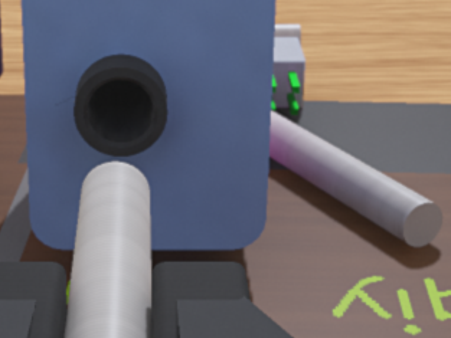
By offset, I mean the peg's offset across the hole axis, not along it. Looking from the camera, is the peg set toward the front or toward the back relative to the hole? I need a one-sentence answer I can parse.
It is set toward the front.
